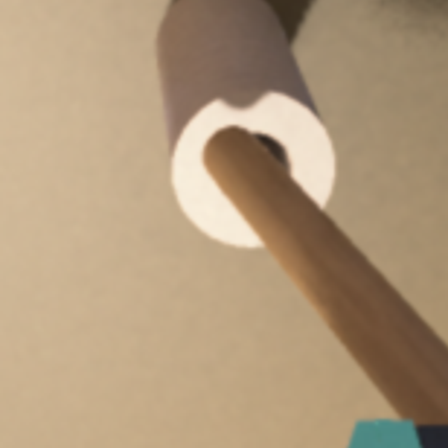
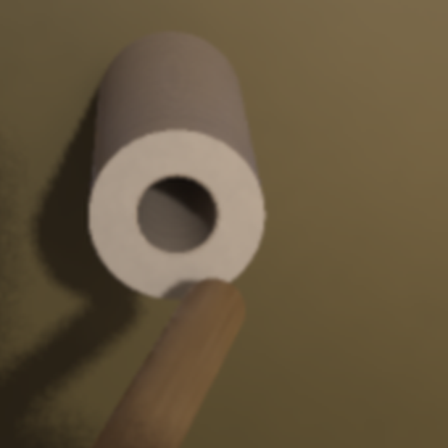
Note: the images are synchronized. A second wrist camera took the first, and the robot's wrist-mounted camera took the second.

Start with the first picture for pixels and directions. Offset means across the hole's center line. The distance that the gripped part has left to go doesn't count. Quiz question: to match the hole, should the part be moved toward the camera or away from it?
Away from it

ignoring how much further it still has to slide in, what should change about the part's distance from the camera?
make it farther

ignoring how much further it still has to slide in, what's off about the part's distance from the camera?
it's too close

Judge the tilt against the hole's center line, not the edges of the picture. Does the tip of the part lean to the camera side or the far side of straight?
It leans to the camera side, by 4°.

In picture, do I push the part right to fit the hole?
Yes

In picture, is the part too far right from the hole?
No

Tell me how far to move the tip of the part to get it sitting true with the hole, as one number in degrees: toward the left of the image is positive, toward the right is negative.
-11°

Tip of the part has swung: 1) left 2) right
1
